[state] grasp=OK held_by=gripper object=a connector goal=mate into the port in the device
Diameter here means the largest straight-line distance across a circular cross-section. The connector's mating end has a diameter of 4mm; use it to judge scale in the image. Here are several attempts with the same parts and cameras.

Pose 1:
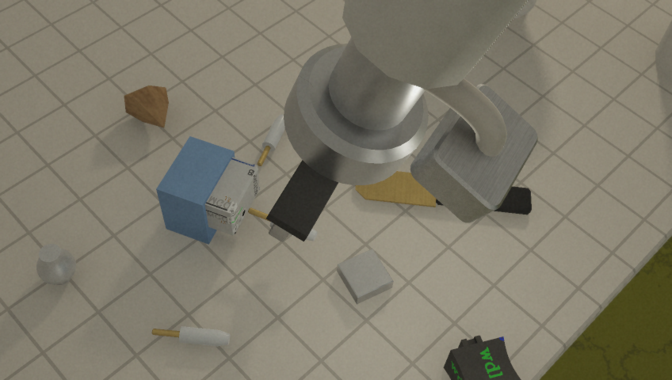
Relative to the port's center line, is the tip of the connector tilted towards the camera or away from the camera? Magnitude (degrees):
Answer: away, 1.9 degrees
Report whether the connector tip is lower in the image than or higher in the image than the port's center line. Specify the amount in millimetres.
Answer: higher, 3 mm
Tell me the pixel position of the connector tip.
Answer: (249, 210)
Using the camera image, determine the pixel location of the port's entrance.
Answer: (243, 213)
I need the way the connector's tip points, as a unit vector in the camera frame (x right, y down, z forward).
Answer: [-0.91, -0.35, 0.20]

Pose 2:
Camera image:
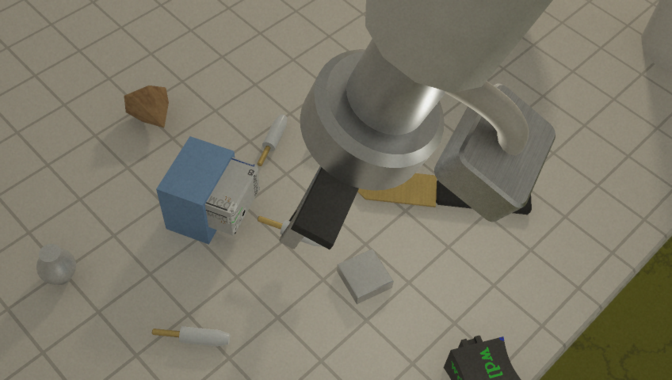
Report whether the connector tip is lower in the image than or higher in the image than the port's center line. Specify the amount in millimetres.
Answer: 0 mm
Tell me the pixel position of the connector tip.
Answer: (258, 218)
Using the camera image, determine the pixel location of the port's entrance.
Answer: (243, 213)
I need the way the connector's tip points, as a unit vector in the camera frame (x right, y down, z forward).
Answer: [-0.93, -0.32, 0.17]

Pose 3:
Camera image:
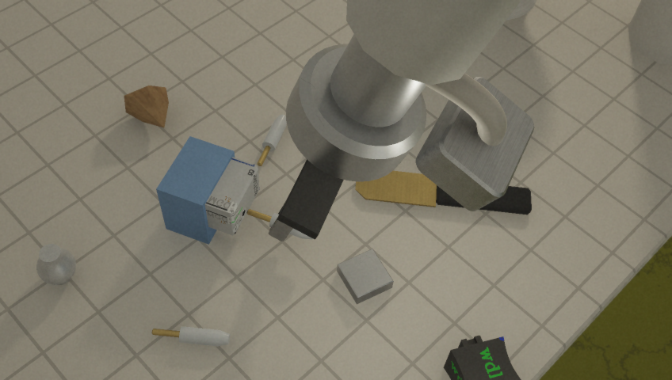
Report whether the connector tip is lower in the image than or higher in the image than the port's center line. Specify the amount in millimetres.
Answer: higher, 2 mm
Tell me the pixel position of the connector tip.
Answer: (247, 211)
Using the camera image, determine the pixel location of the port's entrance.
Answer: (243, 213)
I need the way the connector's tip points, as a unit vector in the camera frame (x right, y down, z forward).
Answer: [-0.93, -0.32, 0.17]

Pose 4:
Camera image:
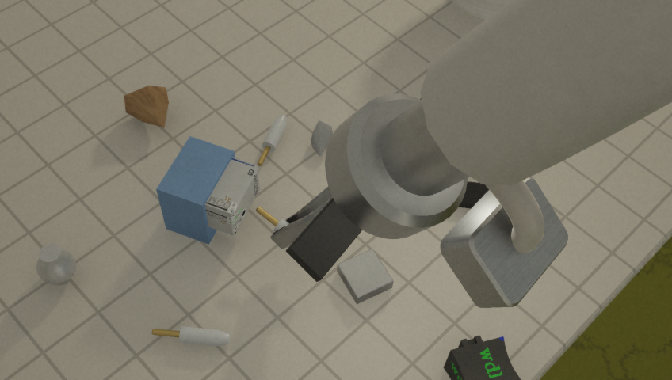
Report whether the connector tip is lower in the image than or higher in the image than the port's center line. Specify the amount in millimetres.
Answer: higher, 6 mm
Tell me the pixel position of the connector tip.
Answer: (257, 208)
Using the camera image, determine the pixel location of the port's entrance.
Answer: (243, 213)
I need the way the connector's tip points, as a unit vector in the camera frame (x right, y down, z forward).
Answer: [-0.79, -0.60, 0.14]

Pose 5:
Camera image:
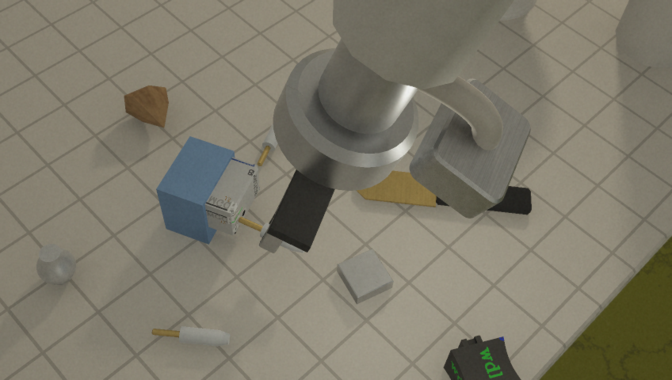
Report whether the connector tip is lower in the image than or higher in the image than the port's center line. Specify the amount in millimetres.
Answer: lower, 5 mm
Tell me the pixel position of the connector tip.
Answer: (239, 219)
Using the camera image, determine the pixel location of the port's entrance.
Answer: (243, 213)
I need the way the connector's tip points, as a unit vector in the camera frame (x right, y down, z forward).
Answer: [-0.90, -0.38, 0.20]

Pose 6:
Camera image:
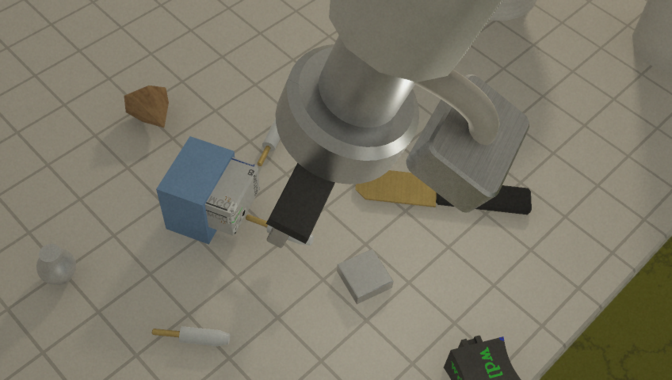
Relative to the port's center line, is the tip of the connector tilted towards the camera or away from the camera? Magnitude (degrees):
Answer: away, 6.5 degrees
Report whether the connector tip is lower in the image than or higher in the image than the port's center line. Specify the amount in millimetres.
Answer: lower, 2 mm
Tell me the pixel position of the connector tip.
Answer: (246, 216)
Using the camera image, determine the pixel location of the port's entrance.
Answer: (243, 213)
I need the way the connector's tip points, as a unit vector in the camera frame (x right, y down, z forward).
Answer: [-0.91, -0.31, 0.28]
